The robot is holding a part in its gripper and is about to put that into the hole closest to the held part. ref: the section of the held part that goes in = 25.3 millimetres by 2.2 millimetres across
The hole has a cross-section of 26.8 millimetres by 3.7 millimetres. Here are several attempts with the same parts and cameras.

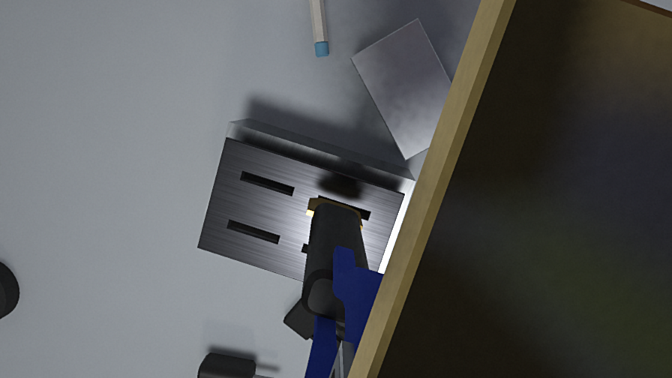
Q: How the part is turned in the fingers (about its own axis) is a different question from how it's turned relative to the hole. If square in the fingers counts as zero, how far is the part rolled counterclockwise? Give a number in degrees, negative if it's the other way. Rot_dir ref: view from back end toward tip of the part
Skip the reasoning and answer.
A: 0
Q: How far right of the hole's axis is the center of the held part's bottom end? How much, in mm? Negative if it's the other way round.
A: -4.3
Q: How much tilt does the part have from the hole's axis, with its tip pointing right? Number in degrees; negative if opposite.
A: -5
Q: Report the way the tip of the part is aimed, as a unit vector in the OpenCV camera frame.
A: [-0.01, -0.22, 0.97]

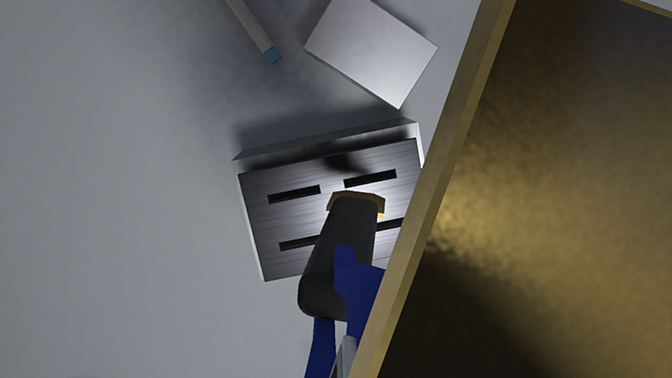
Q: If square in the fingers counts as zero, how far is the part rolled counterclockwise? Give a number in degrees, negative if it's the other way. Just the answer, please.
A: +11
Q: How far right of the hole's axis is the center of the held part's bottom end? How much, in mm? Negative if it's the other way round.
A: -6.8
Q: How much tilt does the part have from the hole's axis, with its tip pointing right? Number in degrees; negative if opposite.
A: +9
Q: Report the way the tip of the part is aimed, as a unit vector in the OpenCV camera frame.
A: [0.12, -0.27, 0.95]

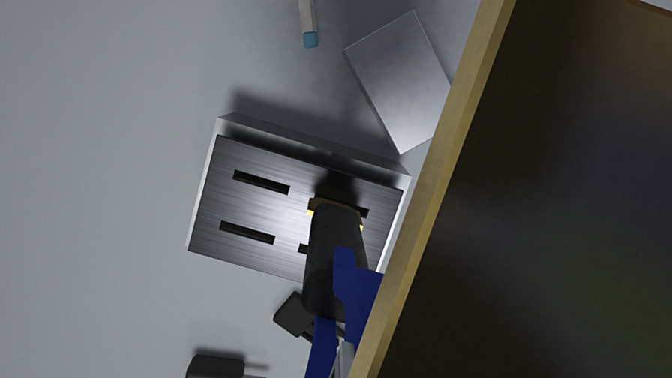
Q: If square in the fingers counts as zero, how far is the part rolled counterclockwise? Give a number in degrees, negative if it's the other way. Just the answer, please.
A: 0
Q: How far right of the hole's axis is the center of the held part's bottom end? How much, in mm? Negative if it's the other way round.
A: -3.4
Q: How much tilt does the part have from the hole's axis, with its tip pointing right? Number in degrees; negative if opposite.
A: 0
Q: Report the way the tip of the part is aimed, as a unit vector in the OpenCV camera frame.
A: [-0.01, -0.22, 0.97]

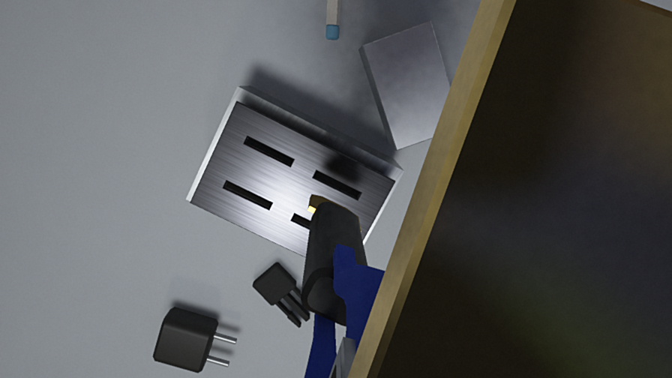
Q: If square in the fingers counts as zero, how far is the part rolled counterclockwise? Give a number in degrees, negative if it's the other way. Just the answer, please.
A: -10
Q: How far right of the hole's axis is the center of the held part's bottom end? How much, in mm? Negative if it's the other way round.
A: -2.0
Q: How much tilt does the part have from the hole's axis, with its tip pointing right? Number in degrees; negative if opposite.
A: 0
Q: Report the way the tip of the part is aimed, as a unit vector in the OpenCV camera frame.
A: [-0.01, -0.22, 0.97]

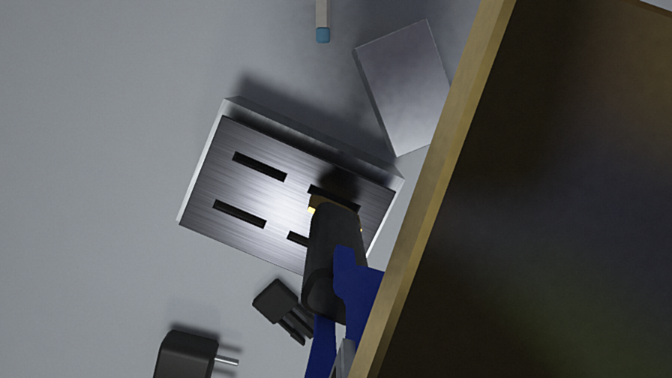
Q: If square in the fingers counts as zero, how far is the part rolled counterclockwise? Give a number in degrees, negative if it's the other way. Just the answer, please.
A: -7
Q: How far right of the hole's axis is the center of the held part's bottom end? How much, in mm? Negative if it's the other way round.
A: 0.0
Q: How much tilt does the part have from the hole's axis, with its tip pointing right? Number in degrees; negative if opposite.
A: 0
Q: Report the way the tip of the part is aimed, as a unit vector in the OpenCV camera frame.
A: [-0.01, -0.22, 0.97]

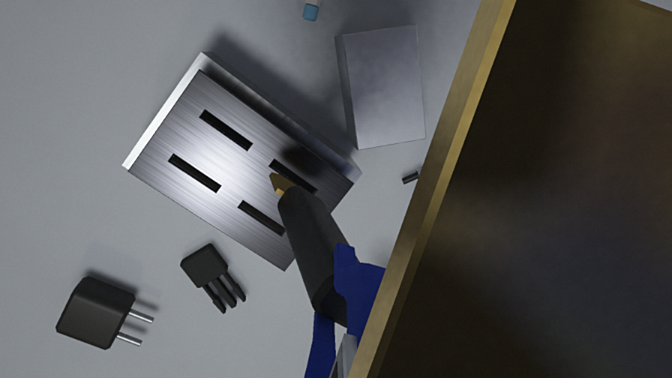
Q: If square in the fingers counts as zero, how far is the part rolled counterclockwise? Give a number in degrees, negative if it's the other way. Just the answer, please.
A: -19
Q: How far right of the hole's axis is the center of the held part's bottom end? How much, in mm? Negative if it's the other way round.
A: -2.4
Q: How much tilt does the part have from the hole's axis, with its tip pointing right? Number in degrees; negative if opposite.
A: -7
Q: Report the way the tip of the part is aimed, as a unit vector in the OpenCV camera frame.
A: [-0.24, -0.34, 0.91]

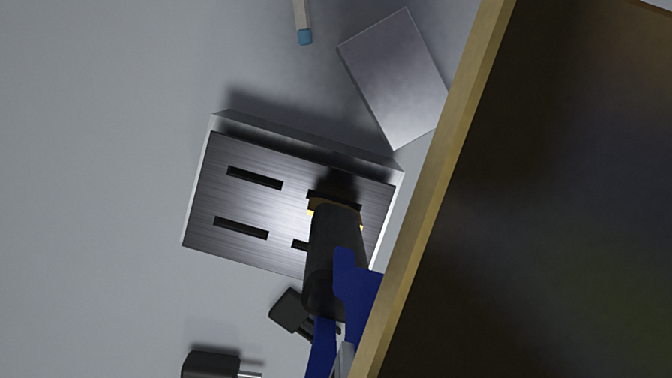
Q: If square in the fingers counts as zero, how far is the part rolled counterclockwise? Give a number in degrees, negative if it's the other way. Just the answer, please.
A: 0
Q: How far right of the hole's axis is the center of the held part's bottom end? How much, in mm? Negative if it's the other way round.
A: 0.0
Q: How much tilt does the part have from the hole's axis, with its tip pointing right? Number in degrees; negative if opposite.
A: 0
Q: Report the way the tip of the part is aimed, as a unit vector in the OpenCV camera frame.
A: [-0.01, -0.22, 0.97]

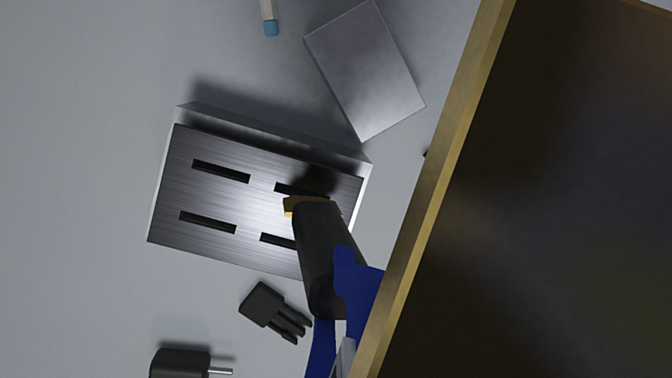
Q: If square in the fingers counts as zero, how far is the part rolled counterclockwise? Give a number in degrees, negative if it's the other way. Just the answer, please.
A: +11
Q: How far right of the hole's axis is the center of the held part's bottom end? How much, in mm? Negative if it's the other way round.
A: +2.6
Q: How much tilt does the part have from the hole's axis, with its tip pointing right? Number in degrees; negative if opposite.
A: -5
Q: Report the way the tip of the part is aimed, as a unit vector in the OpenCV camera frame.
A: [-0.15, -0.25, 0.96]
